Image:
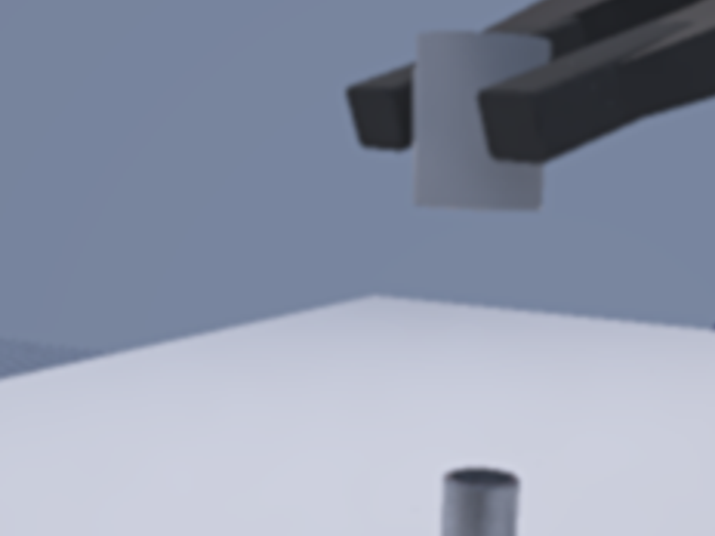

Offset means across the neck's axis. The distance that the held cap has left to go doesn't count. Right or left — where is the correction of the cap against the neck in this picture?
Right
